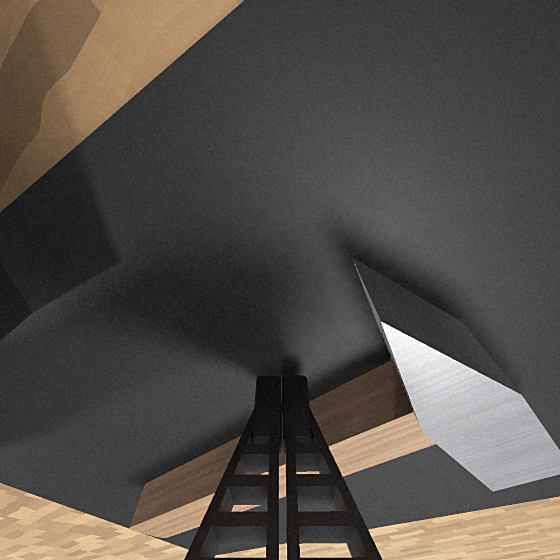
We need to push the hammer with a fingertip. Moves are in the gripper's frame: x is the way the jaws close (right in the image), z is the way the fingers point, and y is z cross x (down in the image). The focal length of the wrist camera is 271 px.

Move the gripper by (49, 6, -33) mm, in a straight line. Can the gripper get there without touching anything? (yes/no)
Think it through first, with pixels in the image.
Path of the gripper's tip: (281, 384) to (439, 486)
Height above the table: 5 mm to 38 mm
After 21 mm, a finger hits the hammer at (356, 435).
Answer: no

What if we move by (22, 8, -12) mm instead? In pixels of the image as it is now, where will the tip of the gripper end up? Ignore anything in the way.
(340, 424)

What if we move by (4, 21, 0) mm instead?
(290, 412)
